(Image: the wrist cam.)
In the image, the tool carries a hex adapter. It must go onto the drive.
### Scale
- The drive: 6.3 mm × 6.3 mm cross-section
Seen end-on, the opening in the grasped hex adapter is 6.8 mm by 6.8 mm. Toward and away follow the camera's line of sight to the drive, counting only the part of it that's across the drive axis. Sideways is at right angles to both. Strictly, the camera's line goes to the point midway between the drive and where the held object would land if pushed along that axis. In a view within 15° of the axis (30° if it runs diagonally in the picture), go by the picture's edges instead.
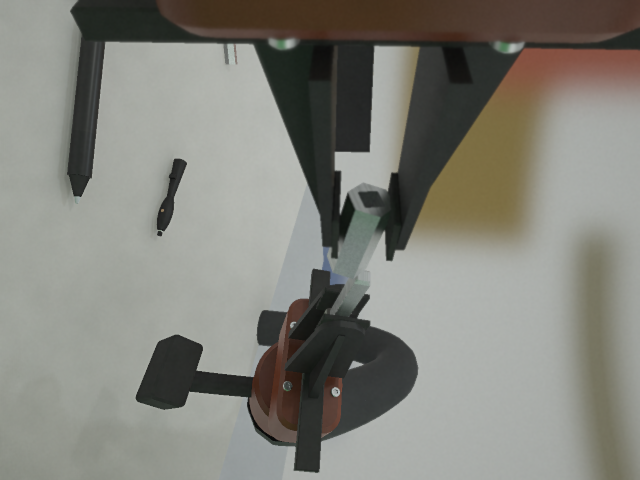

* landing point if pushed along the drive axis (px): (343, 268)
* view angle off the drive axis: 35 degrees
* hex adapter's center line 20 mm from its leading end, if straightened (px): (363, 229)
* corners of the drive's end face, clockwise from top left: (356, 268), (369, 270), (370, 283), (356, 280)
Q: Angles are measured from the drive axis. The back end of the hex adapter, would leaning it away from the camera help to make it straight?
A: No
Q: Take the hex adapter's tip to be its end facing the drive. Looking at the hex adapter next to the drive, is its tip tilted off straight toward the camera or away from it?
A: Its tip is tilted off toward the camera.
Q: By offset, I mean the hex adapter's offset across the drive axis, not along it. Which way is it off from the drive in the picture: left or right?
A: Left
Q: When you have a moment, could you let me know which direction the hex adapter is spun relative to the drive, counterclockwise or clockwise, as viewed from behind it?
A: Counterclockwise
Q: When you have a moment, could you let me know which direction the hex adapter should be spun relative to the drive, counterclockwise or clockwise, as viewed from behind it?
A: Clockwise
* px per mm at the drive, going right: 2.8
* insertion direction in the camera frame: [-0.22, 0.56, 0.80]
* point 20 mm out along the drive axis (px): (382, 245)
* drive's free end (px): (363, 275)
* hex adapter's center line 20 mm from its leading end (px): (361, 224)
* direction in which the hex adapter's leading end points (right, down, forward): [-0.18, 0.64, 0.75]
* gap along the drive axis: 4 mm
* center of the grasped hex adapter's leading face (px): (346, 262)
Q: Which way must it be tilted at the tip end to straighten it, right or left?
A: left
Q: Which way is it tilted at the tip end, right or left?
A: right
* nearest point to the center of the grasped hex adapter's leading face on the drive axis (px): (366, 269)
